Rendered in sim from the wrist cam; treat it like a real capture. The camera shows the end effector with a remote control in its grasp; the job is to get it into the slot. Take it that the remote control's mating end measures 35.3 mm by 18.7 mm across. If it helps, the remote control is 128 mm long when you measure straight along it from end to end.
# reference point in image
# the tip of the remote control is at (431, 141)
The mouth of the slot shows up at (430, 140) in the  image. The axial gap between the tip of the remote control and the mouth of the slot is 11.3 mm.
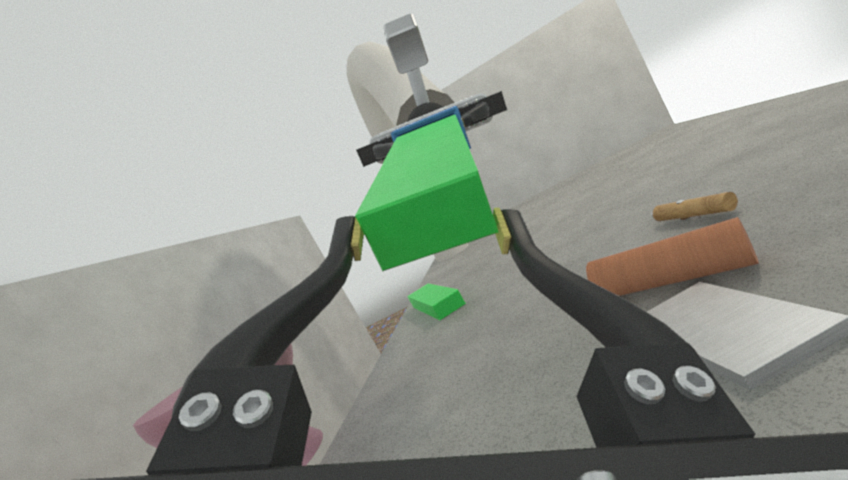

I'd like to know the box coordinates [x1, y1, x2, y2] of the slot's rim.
[396, 112, 465, 167]
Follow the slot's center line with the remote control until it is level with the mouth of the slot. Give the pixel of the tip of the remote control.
(431, 140)
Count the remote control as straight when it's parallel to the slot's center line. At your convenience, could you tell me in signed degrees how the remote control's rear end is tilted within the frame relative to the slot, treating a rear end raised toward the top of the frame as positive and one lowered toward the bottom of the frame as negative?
-5.2°
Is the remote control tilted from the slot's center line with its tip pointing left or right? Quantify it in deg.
0.1 degrees right
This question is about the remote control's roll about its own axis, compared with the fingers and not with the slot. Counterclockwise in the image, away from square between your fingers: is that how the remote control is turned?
Yes
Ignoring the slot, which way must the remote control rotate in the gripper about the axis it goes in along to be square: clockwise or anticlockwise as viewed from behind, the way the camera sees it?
clockwise
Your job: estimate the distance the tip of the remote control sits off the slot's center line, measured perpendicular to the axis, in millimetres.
0
